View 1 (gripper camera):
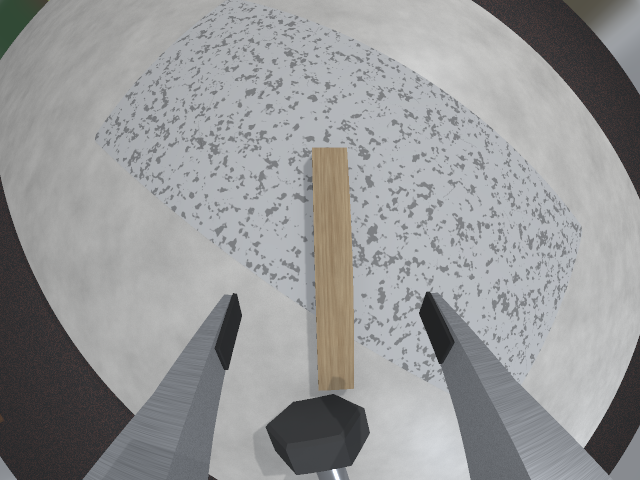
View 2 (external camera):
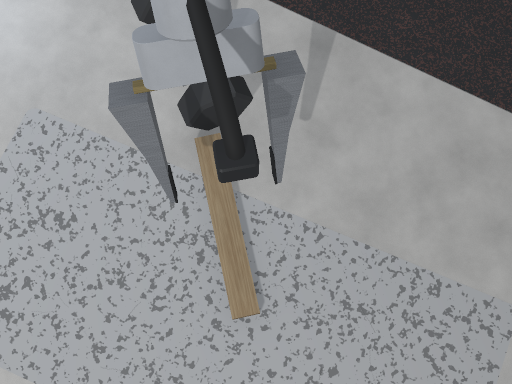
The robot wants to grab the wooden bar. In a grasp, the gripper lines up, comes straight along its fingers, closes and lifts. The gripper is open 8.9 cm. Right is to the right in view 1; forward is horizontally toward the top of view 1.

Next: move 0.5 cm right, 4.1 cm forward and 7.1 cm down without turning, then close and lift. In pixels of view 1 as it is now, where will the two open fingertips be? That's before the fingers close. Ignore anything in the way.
(272, 235) and (390, 235)

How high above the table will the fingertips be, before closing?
1.1 cm

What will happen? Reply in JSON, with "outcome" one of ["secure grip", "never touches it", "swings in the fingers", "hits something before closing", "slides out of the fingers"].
{"outcome": "secure grip"}

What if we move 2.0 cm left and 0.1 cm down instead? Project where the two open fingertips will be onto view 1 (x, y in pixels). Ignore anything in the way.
(202, 302) and (383, 304)

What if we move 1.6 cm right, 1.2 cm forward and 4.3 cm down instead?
(282, 276) and (417, 275)

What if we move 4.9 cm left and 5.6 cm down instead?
(196, 289) and (319, 293)

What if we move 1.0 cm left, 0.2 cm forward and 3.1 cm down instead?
(237, 293) and (386, 293)
